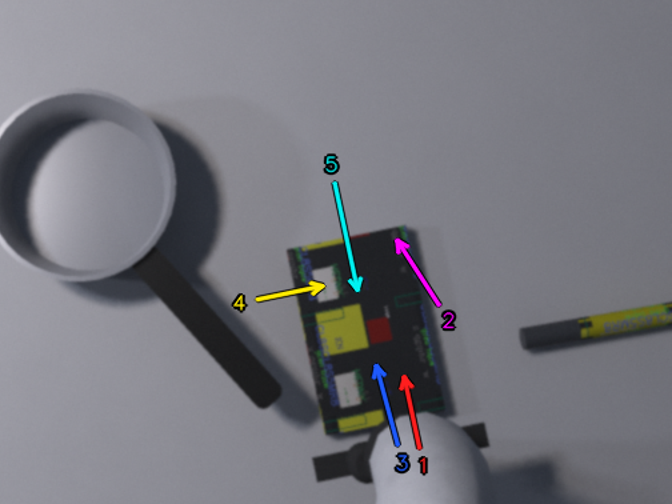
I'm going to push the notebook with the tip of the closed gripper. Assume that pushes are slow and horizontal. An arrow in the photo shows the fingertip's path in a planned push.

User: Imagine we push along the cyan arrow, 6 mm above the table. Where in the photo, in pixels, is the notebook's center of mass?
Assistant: [365, 329]

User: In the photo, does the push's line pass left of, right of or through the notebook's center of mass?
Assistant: Through it

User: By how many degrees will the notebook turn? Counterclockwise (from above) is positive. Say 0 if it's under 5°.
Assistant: 0
